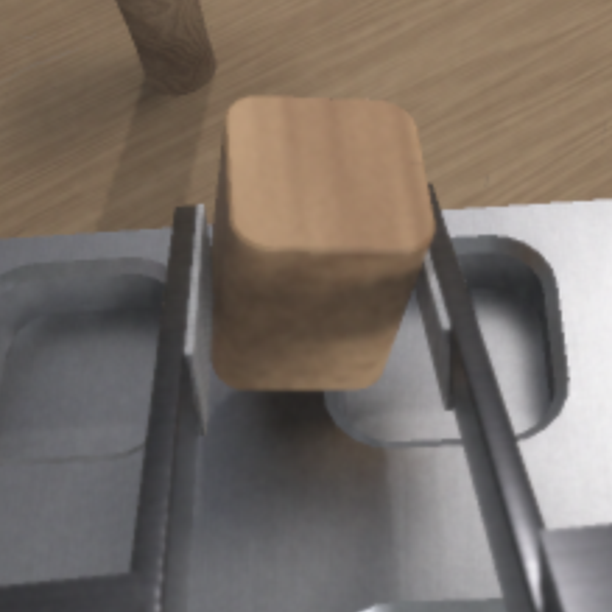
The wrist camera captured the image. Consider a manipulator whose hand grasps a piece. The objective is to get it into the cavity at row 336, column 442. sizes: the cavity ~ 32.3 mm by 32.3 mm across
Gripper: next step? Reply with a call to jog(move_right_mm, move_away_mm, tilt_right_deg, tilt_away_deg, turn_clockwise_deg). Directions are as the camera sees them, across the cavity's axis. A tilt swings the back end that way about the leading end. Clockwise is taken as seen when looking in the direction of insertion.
jog(21.3, -2.8, -15, -1, 6)

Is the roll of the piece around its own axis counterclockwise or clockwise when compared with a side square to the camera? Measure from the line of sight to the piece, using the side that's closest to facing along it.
Counterclockwise

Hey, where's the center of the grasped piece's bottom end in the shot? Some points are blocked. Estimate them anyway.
(294,317)

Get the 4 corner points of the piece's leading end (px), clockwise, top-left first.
(209,250), (365,252), (384,388), (215,389)

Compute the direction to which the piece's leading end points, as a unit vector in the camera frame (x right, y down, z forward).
[-0.15, 0.58, 0.80]

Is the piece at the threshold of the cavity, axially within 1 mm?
No

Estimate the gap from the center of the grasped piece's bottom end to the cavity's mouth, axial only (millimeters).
7.8 mm

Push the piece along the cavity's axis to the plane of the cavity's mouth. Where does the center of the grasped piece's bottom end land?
(301,343)
